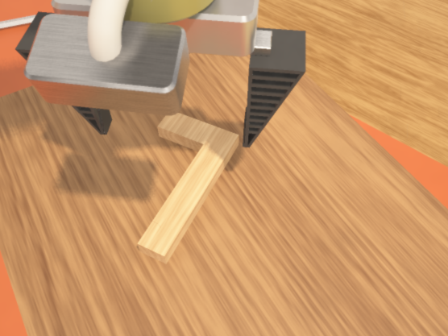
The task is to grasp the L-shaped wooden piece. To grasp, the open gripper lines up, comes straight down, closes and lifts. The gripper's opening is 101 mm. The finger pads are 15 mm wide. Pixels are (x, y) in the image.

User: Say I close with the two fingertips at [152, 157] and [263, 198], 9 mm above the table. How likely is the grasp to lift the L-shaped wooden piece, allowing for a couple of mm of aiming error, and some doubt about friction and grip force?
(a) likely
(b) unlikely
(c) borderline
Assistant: a
